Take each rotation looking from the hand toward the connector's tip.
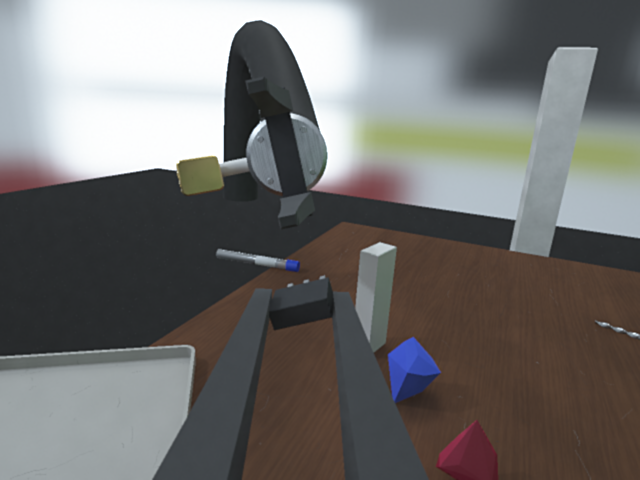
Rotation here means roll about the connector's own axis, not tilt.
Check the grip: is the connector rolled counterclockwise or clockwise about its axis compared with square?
counterclockwise

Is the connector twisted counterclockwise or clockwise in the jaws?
counterclockwise
